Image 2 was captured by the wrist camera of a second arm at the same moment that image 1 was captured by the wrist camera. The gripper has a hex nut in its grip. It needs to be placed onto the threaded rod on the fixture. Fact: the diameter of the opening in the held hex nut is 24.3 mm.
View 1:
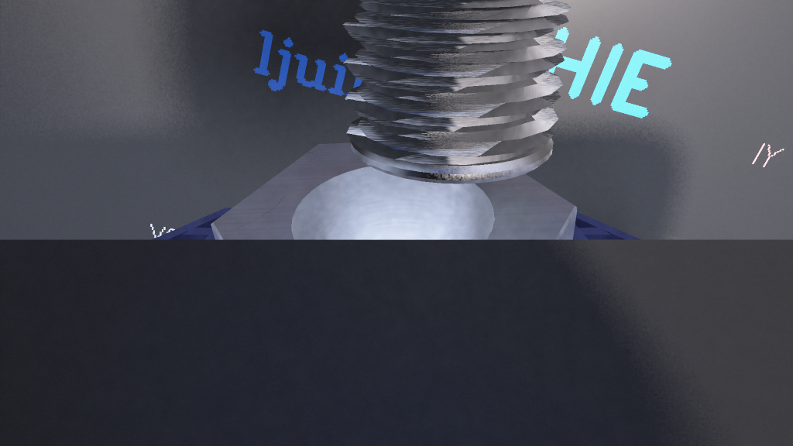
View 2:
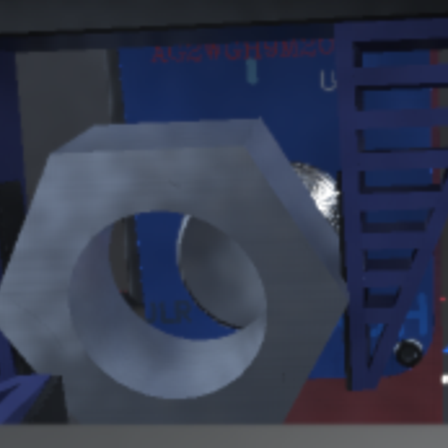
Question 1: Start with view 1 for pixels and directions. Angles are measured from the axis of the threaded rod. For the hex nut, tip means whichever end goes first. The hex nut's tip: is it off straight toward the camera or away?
Toward, by 9°.
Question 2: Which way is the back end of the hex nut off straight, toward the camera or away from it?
Away from the camera, by 9°.
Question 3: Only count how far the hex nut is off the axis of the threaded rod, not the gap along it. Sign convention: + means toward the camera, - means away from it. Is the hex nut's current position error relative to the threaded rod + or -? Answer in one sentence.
The error is +.
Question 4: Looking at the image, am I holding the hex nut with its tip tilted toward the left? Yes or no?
Yes
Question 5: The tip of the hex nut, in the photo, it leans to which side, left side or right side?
left
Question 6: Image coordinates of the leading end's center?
(392, 213)
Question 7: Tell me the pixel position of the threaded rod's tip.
(450, 147)
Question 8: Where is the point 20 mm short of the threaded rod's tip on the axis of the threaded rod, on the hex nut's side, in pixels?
(444, 292)
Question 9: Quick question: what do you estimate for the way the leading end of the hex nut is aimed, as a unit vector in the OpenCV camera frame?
[-0.05, -0.81, -0.58]
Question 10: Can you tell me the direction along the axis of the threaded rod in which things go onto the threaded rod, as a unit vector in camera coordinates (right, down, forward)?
[0.00, -0.89, -0.45]
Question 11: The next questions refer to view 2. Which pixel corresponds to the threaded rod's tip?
(251, 257)
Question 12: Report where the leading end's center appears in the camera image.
(194, 260)
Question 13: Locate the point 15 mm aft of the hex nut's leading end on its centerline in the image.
(176, 294)
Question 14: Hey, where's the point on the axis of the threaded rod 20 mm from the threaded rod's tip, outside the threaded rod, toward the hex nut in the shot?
(225, 279)
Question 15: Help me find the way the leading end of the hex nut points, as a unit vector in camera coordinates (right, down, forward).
[0.00, -0.42, 0.91]
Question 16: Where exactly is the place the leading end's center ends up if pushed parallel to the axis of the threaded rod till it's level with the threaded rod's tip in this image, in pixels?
(207, 252)
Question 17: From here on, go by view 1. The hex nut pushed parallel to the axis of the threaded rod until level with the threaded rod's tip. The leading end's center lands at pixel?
(392, 149)
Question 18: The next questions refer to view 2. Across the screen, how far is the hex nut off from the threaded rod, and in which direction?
7 mm to the left
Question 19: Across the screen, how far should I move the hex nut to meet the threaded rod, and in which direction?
7 mm to the right
